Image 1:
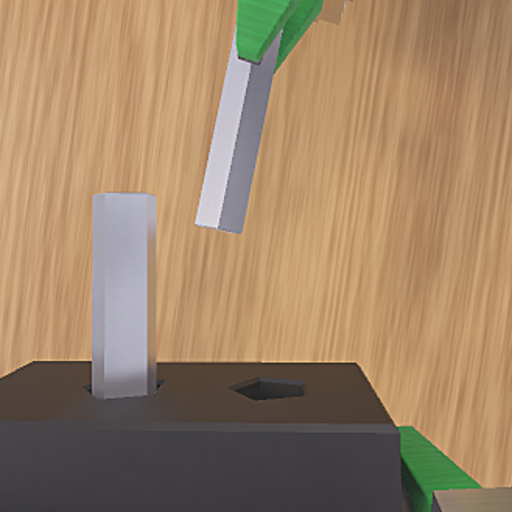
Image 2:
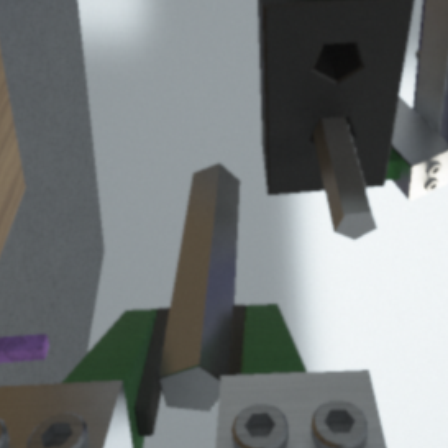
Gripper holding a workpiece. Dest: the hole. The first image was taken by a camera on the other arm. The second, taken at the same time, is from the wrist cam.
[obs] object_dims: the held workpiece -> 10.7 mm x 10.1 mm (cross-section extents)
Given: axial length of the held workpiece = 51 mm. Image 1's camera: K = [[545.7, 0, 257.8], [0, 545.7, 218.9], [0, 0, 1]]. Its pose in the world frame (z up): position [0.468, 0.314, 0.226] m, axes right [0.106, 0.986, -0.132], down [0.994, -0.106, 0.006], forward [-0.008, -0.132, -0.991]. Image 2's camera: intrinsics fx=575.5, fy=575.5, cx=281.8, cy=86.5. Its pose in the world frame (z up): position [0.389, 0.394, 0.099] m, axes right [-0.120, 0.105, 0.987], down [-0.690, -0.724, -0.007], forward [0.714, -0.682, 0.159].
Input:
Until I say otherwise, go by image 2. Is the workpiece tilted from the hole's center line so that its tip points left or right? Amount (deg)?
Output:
2° right
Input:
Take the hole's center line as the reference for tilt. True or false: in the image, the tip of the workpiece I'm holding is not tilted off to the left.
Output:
True
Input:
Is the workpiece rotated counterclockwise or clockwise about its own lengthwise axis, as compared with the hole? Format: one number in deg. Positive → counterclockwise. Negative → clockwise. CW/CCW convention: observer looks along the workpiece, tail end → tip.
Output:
22
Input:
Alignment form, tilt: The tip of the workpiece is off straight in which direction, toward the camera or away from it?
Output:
The tip is off straight by 12° away from the camera.
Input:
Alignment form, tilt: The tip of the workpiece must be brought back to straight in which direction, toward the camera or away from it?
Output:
The tip must be brought back 12° toward the camera.
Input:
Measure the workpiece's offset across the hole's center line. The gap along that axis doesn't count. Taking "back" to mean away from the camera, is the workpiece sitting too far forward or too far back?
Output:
too far back
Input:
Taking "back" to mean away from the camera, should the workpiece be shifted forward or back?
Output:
forward
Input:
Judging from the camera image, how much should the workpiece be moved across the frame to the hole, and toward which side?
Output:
33.1 mm toward the right
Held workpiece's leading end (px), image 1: (218, 230)
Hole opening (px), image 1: (270, 387)
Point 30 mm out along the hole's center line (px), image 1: (269, 206)
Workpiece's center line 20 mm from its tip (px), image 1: (235, 144)
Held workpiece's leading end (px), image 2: (215, 182)
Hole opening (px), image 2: (338, 62)
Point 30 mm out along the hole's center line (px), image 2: (363, 144)
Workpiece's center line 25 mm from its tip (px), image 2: (206, 262)
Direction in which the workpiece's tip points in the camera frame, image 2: [-0.04, -0.45, 0.89]
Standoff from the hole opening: 26.3 mm
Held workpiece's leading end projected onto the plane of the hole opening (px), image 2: (214, 107)
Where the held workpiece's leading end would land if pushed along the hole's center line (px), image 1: (218, 347)
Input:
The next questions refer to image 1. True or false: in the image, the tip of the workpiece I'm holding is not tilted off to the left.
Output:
False
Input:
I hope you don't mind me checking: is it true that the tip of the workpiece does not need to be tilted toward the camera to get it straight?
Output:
Yes
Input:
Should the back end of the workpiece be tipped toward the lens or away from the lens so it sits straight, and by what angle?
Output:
Toward the lens, 3°
